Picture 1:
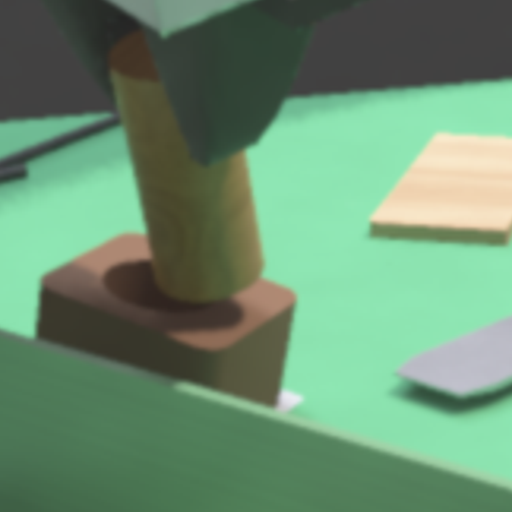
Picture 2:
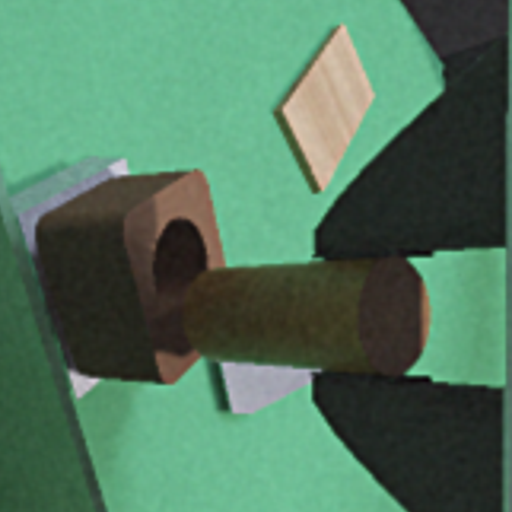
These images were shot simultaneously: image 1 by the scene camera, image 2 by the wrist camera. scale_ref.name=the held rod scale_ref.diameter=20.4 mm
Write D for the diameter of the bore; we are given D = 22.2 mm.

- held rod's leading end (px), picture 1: (210, 269)
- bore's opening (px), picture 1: (161, 285)
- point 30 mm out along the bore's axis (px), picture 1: (181, 138)
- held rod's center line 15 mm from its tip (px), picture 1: (197, 201)
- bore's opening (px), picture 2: (182, 268)
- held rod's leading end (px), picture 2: (219, 314)
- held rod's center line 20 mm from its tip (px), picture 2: (286, 315)
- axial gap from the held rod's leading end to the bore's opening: 7.7 mm
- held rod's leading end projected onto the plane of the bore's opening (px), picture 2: (189, 313)
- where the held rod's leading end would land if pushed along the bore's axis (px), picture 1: (204, 306)

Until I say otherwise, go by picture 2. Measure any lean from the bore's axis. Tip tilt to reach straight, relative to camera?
19.0° toward the camera.

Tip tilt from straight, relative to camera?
19.0° away from the camera.

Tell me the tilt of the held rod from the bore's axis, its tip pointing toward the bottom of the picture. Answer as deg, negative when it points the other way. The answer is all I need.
1.6

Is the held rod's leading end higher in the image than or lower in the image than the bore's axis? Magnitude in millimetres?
9.9 mm lower

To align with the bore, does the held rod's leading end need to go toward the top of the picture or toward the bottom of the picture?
up

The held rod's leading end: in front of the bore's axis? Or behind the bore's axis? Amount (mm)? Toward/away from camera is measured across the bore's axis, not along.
3.2 mm behind

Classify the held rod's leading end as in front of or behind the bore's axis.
behind
